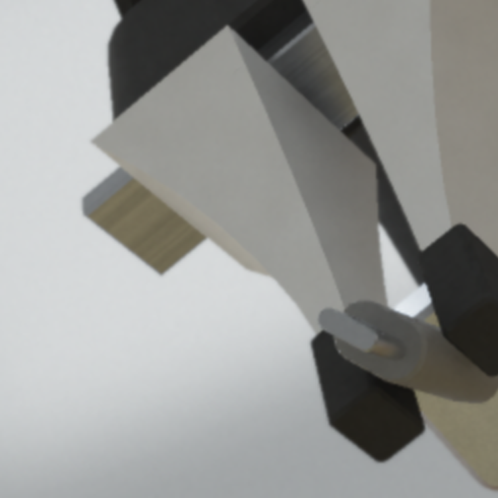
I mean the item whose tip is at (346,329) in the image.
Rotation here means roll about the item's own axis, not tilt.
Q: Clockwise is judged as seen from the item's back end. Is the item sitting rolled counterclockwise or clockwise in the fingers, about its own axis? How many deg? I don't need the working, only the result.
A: 28° clockwise

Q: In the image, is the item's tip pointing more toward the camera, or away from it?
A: toward
